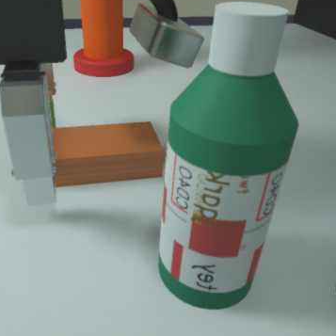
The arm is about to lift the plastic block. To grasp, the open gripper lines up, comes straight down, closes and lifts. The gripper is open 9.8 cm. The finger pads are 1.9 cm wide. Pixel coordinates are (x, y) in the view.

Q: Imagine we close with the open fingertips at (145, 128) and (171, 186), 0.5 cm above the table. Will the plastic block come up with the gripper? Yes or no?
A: Yes
